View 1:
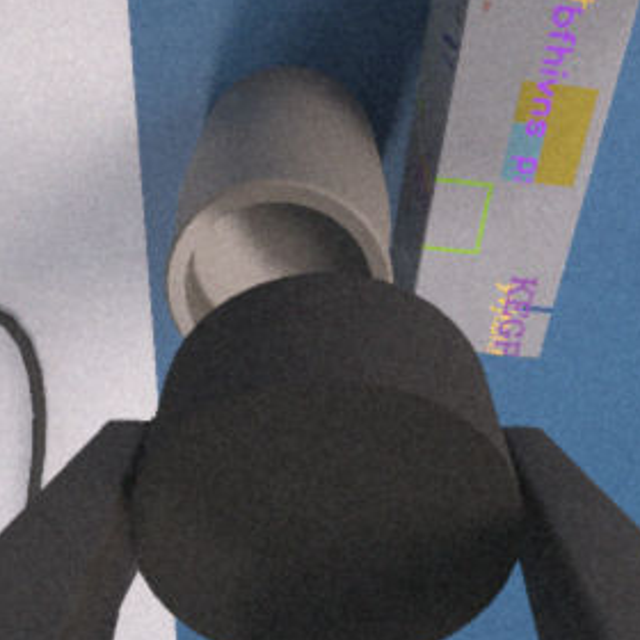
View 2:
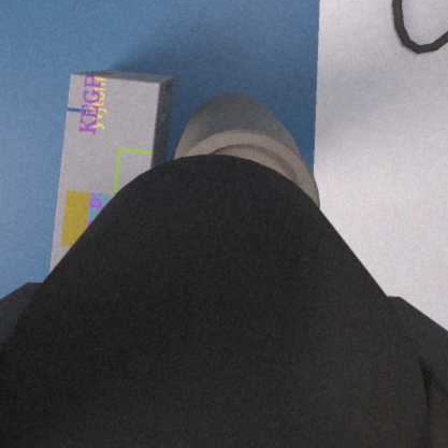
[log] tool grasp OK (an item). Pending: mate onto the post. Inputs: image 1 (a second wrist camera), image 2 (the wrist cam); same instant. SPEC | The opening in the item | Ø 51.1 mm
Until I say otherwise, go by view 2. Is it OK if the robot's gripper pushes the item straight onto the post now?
No. Swing the item's rear end 2° away from the camera, pivoting on its leading end. Move the item 9.4 mm right and 1.6 mm away from the camera. Then slide it straight on.
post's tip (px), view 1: [279, 293]
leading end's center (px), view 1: [326, 419]
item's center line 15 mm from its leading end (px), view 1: [326, 475]
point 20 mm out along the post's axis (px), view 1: [276, 336]
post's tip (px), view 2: [243, 207]
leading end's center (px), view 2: [211, 291]
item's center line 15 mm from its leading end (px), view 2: [210, 342]
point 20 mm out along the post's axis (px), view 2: [247, 235]
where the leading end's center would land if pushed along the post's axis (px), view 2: [214, 203]
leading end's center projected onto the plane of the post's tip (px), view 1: [322, 297]
